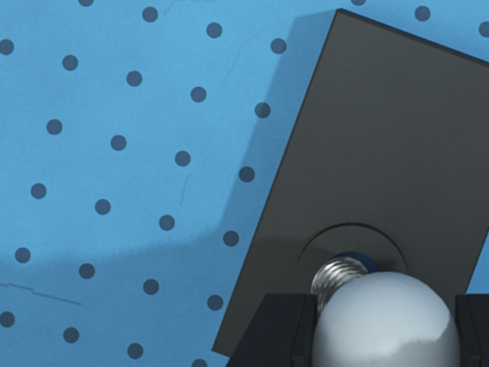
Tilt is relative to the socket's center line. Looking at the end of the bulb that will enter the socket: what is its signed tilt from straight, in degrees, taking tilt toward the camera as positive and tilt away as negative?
-4°
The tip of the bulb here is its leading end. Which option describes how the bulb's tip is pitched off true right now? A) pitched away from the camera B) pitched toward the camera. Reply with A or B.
A
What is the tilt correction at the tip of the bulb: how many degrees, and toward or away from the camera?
4° toward the camera
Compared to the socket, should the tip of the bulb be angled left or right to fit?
Right.
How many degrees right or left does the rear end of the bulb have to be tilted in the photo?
20° left.
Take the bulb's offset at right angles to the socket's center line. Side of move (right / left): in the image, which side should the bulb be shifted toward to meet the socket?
Right
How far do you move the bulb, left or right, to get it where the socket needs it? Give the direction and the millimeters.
2.5 mm right
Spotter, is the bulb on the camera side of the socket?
Yes
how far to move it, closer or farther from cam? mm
farther, 2.4 mm
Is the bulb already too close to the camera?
Yes
